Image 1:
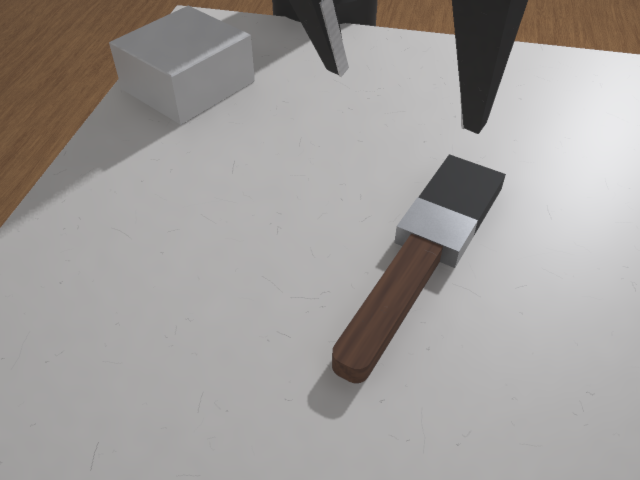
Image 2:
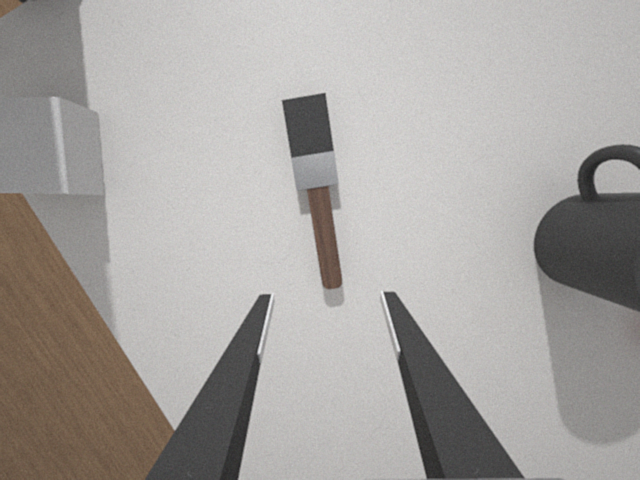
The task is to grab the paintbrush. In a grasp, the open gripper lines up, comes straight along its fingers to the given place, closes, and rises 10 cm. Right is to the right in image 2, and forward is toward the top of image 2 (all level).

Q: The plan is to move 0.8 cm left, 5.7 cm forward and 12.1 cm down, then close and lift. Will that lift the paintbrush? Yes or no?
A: Yes
